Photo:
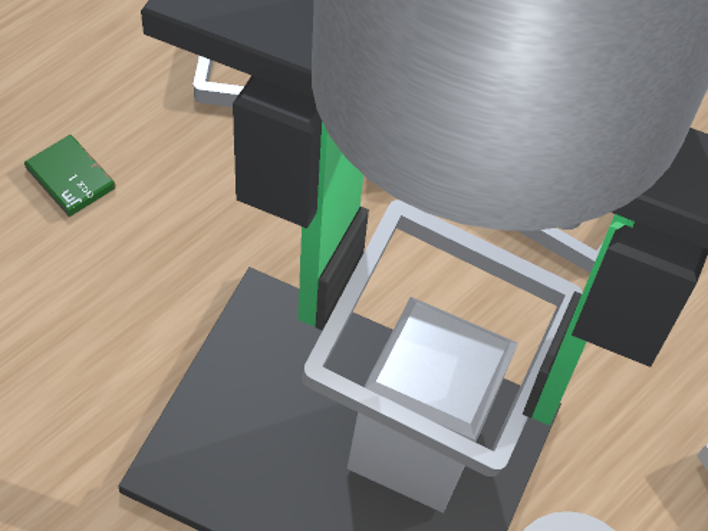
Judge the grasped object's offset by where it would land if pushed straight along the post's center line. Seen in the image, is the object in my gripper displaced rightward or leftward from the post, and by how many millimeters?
Leftward, 1.8 mm

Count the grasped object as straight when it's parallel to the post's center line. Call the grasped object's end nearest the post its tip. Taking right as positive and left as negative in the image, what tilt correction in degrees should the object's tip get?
5°

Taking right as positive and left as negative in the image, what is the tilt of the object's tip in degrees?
-5°

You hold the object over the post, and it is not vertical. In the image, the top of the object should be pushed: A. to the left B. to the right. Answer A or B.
A

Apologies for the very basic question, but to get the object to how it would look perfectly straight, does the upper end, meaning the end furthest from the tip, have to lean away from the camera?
Yes
